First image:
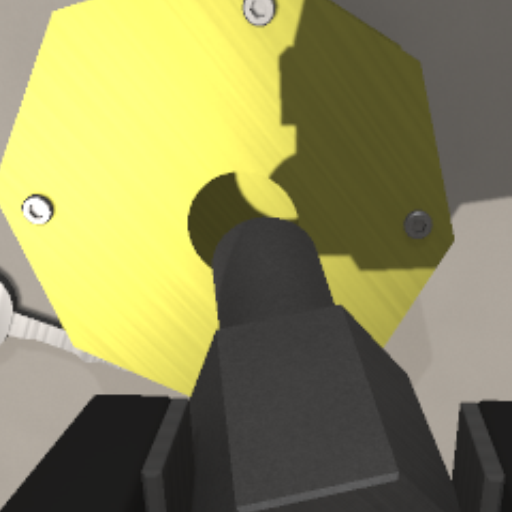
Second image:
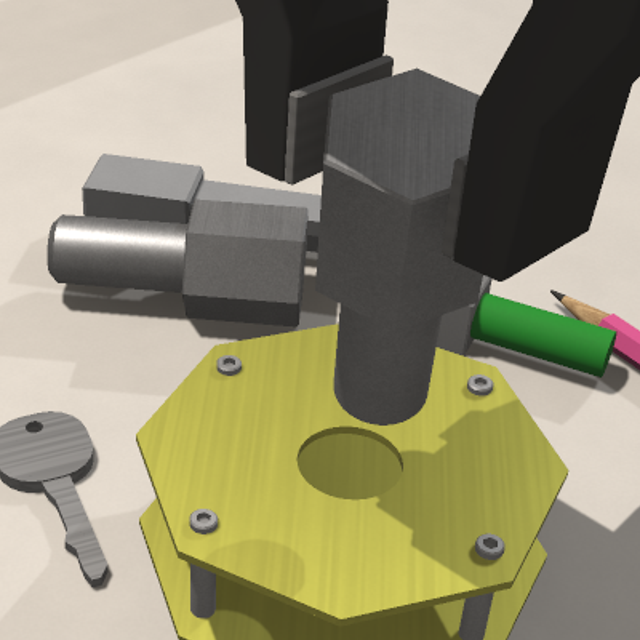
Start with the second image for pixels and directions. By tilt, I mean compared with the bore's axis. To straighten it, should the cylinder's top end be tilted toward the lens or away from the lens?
Away from the lens, 12 degrees.
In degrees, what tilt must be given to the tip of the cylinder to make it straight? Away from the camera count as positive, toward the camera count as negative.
-12°
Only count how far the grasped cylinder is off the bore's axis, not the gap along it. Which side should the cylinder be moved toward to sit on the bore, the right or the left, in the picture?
left
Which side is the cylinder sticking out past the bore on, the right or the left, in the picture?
right
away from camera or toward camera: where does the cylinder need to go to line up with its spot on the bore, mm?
away from camera, 1.7 mm
